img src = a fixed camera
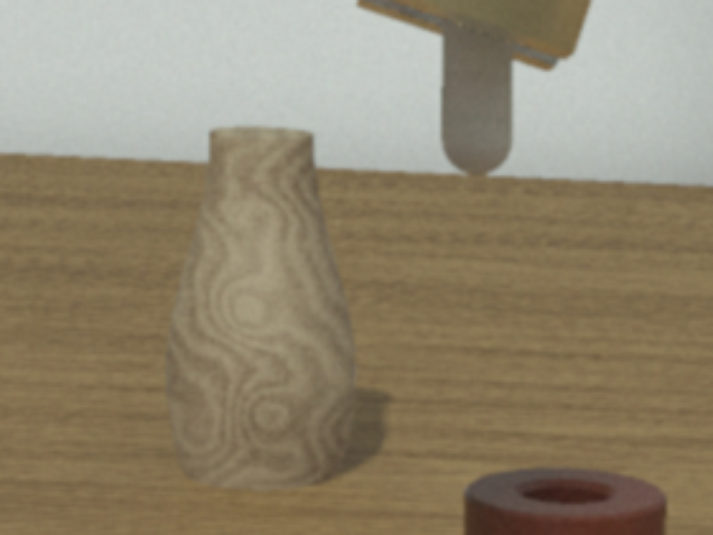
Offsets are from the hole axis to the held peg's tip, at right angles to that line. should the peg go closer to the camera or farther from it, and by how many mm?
closer to the camera, 12.8 mm
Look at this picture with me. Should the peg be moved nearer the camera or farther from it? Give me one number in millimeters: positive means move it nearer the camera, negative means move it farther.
+12.8 mm
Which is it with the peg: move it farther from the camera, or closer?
Move it closer to the camera, 12.8 mm.
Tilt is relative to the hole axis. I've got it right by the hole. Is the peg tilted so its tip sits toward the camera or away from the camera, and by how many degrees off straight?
Tip toward the camera, 15°
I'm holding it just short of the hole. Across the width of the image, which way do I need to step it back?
To the right.
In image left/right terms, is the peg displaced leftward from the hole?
Yes
